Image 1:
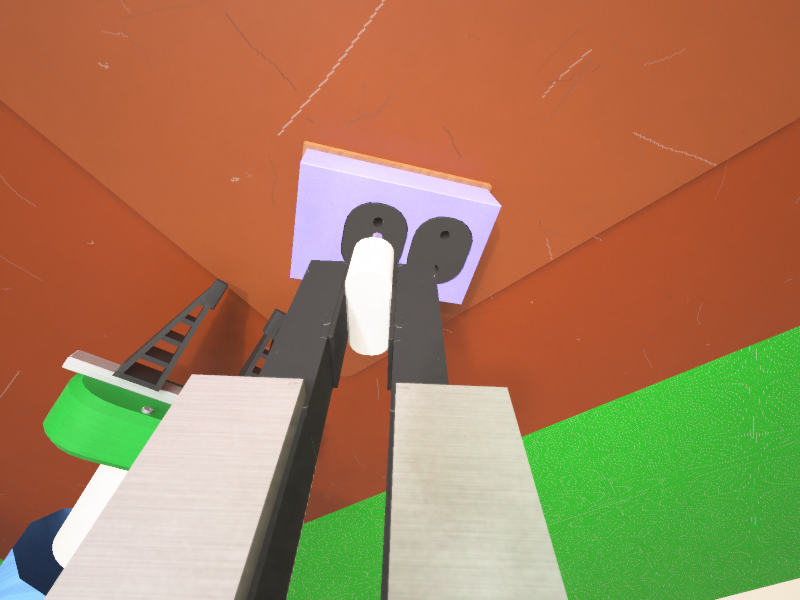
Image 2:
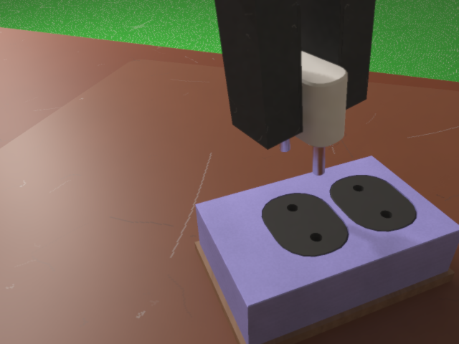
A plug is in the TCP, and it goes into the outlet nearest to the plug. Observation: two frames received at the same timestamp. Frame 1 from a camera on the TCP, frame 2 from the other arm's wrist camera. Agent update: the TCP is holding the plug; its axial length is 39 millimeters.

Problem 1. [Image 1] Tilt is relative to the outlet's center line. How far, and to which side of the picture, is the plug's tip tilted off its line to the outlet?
6.0° to the right

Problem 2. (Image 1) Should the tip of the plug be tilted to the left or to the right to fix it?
The tip should be tilted to the left.

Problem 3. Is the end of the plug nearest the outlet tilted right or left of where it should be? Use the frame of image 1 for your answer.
right

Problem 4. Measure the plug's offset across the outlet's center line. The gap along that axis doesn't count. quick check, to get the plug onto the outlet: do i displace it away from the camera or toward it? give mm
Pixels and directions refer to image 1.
away from the camera, 4.9 mm

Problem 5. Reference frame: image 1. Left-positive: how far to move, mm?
0.9 mm

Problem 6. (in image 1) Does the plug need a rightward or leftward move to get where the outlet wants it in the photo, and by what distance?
Leftward, 0.9 mm

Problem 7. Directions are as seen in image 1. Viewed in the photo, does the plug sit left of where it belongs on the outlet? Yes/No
No

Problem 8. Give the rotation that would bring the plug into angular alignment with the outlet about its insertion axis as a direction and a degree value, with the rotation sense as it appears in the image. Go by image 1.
clockwise 11.6 deg

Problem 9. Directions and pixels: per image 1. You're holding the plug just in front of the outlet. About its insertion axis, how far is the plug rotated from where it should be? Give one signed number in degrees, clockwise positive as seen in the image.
-11.6°

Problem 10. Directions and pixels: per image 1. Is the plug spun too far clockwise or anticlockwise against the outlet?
anticlockwise
